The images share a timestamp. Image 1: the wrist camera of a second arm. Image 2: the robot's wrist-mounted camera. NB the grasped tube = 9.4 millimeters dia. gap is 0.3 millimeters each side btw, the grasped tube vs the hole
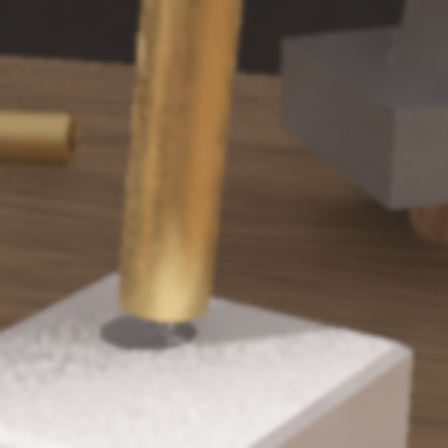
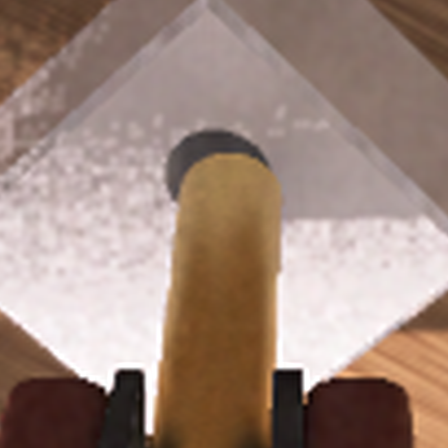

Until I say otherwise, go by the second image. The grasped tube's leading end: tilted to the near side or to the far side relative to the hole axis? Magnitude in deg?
Far side, 1°

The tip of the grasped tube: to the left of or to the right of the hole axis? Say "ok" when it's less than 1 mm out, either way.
Right

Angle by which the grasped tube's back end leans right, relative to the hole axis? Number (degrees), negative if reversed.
5

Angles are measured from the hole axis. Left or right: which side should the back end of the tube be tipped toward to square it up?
Left
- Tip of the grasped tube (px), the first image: (163, 303)
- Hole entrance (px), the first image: (147, 332)
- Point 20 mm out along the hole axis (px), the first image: (148, 144)
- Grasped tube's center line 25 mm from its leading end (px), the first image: (186, 62)
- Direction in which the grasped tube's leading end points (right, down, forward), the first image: [-0.05, 0.90, 0.44]
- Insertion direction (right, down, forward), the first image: [0.04, 0.89, 0.45]
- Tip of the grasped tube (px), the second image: (230, 198)
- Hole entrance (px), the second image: (218, 177)
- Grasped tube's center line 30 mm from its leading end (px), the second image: (216, 387)
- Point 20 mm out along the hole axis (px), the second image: (187, 293)
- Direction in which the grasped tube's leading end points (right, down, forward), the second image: [0.00, -0.54, 0.84]
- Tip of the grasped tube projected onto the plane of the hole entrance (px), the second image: (234, 181)
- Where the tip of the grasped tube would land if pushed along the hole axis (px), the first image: (163, 332)

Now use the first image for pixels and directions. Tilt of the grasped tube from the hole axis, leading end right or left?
Left
